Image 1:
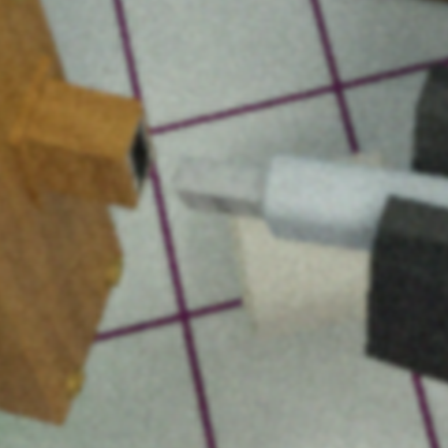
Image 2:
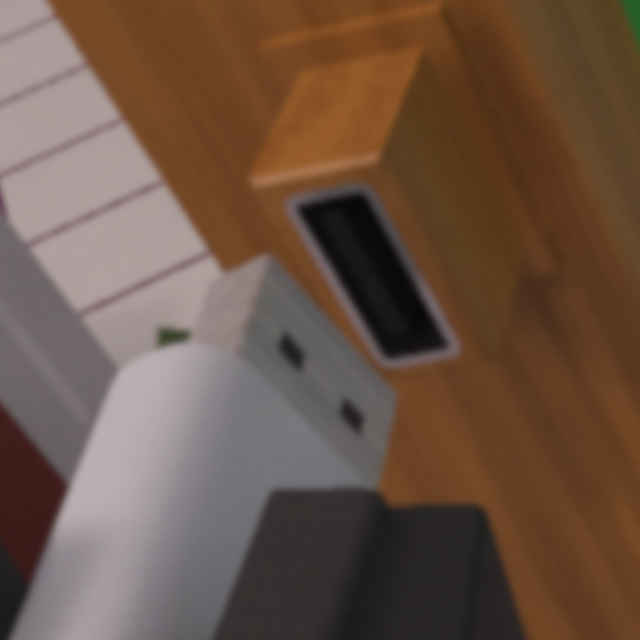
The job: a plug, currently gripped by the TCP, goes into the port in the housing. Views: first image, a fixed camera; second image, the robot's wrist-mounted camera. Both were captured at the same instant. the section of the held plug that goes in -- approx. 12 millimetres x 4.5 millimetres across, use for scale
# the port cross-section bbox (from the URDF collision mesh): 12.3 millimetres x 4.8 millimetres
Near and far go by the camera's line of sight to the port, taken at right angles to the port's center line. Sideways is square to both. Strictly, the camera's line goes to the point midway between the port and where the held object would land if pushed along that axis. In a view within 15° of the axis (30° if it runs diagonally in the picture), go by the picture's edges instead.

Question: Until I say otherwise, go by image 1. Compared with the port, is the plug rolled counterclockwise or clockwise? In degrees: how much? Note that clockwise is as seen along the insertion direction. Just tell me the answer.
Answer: 11° counterclockwise

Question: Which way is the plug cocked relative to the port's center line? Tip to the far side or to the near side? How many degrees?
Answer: 2° to the near side

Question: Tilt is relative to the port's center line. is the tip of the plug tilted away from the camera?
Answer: no

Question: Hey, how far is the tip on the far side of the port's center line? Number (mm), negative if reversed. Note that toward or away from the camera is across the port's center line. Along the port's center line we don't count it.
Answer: -2

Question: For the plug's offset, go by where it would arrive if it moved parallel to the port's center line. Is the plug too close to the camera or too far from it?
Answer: Too close

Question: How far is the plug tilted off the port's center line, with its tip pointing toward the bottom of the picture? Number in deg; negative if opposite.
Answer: 4

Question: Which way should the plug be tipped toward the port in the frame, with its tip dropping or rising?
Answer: rising
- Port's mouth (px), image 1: (140, 156)
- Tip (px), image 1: (181, 181)
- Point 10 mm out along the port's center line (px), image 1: (212, 173)
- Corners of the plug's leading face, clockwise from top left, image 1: (178, 154), (191, 175), (185, 209), (171, 188)
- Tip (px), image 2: (307, 340)
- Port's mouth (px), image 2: (375, 279)
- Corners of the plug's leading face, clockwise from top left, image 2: (207, 280), (270, 250), (400, 396), (341, 422)
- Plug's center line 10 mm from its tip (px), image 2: (277, 445)
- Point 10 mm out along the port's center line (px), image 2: (338, 378)
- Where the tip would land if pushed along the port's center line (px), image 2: (333, 275)
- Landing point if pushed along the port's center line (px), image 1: (133, 170)
